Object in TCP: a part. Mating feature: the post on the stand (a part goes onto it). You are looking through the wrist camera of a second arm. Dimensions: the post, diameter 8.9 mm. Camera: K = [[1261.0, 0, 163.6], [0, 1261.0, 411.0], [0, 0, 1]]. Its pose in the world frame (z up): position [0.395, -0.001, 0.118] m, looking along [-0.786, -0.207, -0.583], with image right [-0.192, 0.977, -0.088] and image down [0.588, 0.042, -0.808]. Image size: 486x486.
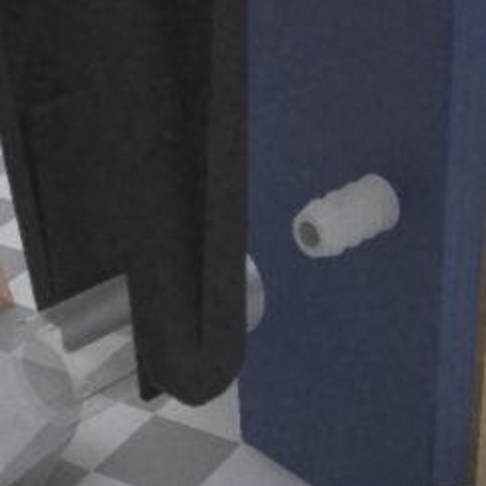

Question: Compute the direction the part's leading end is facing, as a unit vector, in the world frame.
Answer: [-0.82, 0.57, -0.06]
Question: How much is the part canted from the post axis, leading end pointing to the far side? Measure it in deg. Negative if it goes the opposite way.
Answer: +7
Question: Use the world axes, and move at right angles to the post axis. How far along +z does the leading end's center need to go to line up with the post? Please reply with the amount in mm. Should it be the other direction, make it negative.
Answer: -7.1
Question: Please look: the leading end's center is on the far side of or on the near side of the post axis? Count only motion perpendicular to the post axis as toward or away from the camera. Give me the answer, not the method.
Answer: near side
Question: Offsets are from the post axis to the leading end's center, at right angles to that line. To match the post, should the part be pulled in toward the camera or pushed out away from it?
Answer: Pushed out
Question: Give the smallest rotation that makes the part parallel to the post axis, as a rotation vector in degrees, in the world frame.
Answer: [2, 3, -6]
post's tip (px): (308, 235)
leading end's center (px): (227, 283)
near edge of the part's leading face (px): (258, 268)
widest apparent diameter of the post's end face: 47 px
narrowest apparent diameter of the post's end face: 28 px
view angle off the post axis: 54°
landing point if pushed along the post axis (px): (365, 216)
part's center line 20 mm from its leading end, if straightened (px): (101, 344)
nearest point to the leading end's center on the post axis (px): (176, 298)
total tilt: 7°
